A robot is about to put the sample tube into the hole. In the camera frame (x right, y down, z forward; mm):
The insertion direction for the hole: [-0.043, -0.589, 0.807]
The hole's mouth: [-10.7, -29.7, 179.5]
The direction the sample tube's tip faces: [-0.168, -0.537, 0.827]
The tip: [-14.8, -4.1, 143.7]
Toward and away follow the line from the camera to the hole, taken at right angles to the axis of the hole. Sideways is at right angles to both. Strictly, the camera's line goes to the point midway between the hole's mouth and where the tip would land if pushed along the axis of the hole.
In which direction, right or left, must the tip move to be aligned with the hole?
Right
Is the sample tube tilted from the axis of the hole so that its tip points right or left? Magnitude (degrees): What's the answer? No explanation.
Left, 7°
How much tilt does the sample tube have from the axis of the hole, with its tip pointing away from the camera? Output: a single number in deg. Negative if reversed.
4
